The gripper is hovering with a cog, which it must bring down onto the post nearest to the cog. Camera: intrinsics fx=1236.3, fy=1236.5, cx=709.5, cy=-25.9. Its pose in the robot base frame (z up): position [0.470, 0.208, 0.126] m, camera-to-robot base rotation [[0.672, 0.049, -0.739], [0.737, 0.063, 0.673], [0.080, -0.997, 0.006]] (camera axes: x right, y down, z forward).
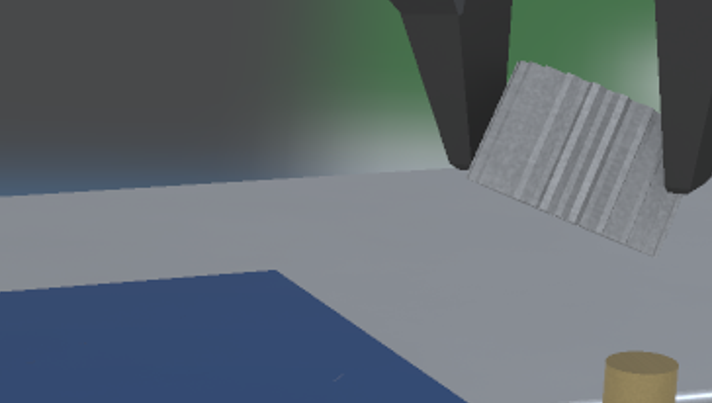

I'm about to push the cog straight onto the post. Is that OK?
No. Tilt the cog's top 19 degrees left and 12 degrees closer to the camera, pivoting on its bottom. Move the cog 17.2 mm right and 4.0 mm closer to the camera. Then slide it straight on.
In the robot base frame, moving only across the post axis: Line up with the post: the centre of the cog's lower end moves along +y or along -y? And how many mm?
11.0 mm +y
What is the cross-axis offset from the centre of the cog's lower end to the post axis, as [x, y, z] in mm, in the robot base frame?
[13.8, 11.0, 0.0]
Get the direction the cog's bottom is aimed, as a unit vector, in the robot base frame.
[-0.04, -0.38, -0.93]
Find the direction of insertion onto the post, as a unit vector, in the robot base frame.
[0.00, 0.00, -1.00]
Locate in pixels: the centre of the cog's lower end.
(561, 218)
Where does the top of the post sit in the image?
(642, 362)
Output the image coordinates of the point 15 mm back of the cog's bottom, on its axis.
(593, 144)
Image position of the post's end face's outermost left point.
(605, 360)
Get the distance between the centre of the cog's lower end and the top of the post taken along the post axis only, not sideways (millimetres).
25.0
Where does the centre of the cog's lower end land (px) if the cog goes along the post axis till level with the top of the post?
(550, 350)
